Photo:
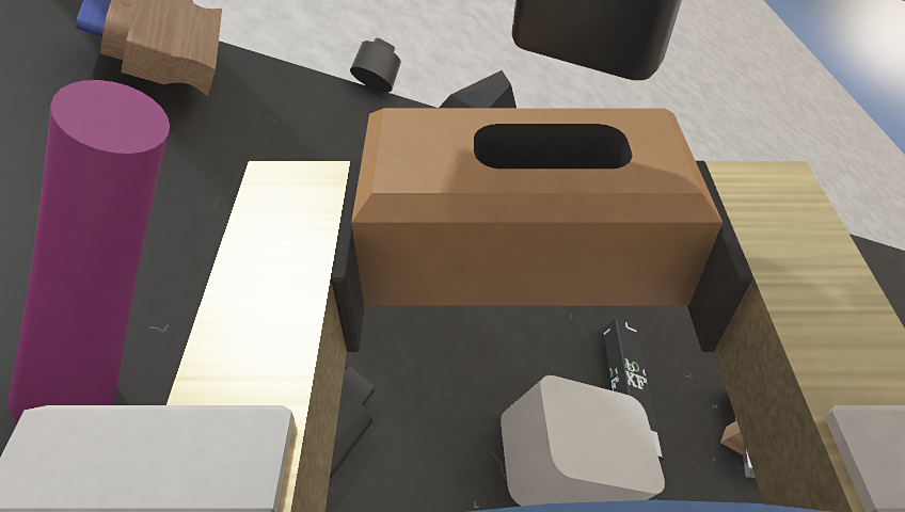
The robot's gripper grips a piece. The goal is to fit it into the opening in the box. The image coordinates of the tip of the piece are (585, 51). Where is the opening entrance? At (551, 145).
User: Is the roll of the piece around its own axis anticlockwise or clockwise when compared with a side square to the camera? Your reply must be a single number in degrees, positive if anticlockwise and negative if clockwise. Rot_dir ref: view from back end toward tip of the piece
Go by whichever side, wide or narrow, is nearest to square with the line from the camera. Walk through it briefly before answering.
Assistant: Across its tip, its midline runs from (520, 33) to (654, 70)
Square to the camera, that would run from (515, 40) to (657, 63)
So it's rolled about 13° clockwise
Final answer: -13
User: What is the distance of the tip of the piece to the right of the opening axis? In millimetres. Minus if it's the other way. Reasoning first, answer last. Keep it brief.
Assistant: Tip at (585, 51), opening at (551, 145)
Gap along the axis ≈ 10.8 mm
Pushed straight in, it lands at (572, 135)
Its miss has a component of 18.7 px to the right
Scale that way ≈ 8.53 px/mm
Offset = 18.7 / 8.53 = 2.2 mm
Final answer: 2.2
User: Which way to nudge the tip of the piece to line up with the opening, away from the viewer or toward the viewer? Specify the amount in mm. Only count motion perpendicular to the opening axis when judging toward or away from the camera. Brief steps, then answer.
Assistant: Tip at (585, 51), opening at (551, 145)
Gap along the axis ≈ 10.8 mm
Pushed straight in, it lands at (572, 135)
Its miss has a component of 12.2 px away from the viewer
Scale that way ≈ 4.84 px/mm
Offset = 12.2 / 4.84 = 2.5 mm
Final answer: Toward, 2.5 mm
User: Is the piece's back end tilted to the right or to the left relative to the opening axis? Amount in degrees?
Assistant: Right, 3°
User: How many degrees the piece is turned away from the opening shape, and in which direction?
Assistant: 27° clockwise
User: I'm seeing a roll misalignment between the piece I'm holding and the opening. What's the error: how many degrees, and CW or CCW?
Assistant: 27° CW
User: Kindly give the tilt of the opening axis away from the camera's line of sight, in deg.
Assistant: 55°
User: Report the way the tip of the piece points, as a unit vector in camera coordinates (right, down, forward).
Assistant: [-0.05, 0.70, 0.71]
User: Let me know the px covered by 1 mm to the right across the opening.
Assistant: 8.6
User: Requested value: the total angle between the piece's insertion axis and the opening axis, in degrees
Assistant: 3°
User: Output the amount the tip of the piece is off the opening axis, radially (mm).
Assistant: 3.3 mm
